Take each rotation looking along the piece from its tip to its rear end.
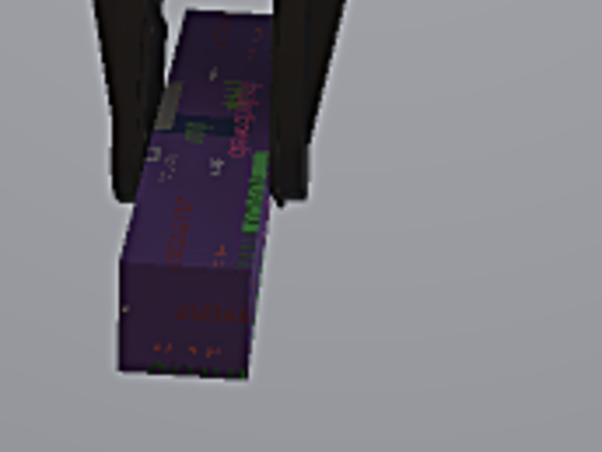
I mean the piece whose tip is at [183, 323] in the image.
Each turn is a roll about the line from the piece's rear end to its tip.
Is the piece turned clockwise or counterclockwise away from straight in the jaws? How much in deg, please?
5 degrees clockwise

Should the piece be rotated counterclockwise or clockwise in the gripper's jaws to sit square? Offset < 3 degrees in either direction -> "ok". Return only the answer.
Counterclockwise
